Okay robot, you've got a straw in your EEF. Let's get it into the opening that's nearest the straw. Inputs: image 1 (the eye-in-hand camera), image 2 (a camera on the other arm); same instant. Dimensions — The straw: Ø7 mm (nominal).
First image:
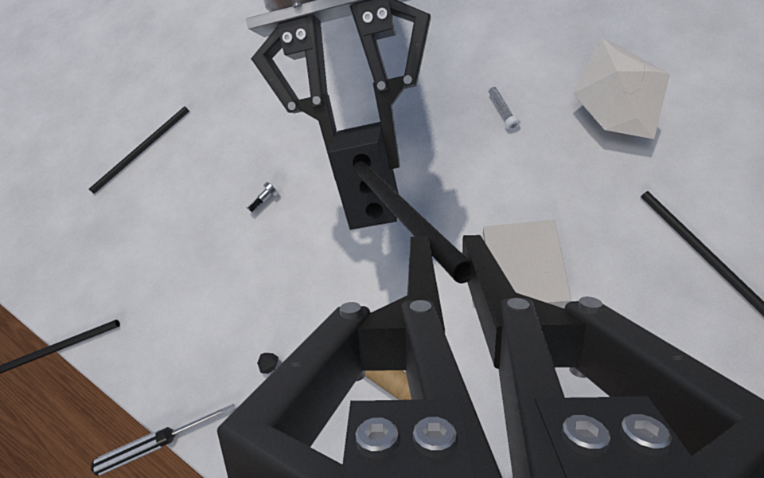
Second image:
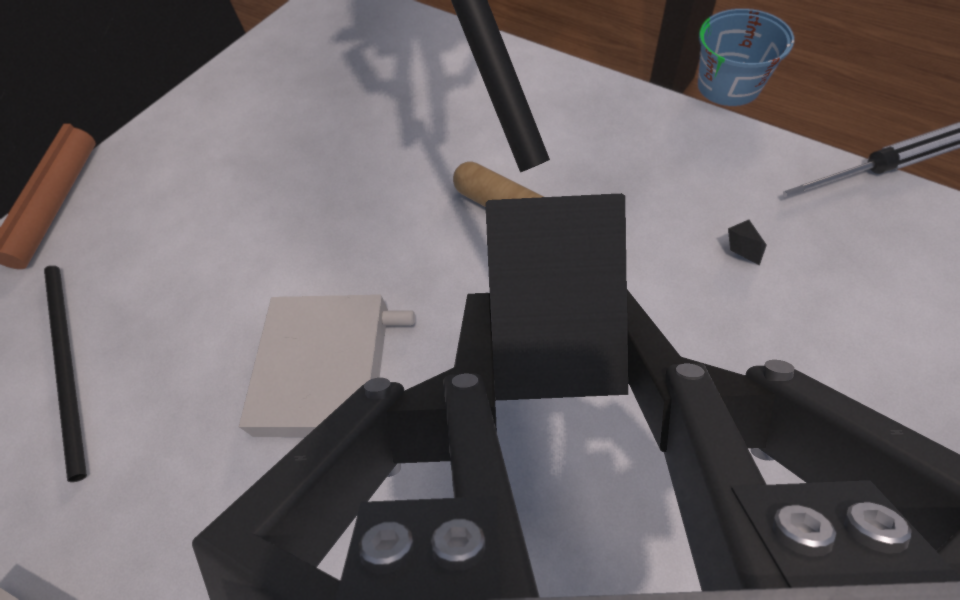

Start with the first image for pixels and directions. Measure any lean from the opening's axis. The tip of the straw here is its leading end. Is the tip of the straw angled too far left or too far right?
Too far left
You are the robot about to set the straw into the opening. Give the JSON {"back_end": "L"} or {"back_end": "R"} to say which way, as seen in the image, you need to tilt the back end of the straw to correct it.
{"back_end": "L"}
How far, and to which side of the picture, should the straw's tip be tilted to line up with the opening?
17° to the right
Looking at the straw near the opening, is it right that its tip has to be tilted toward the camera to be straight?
Yes
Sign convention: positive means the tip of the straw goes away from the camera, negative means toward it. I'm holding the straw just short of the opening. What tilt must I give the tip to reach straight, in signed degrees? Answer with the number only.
-11
